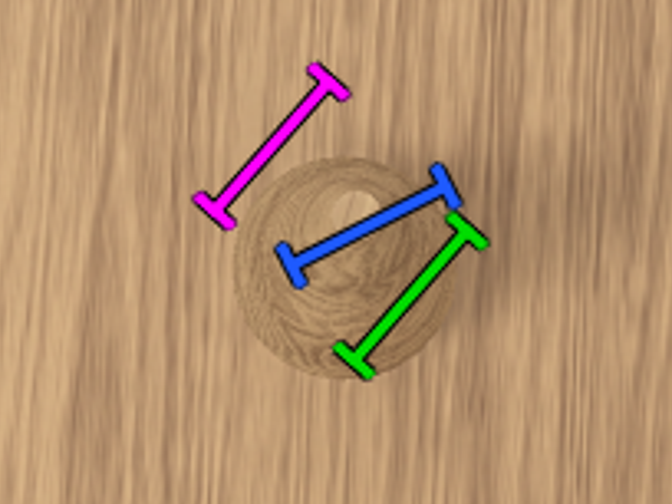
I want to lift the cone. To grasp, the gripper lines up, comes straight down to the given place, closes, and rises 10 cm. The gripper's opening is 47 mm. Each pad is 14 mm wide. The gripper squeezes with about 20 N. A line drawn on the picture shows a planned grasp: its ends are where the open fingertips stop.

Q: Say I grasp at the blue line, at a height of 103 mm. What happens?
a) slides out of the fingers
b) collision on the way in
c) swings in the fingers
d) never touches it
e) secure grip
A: e
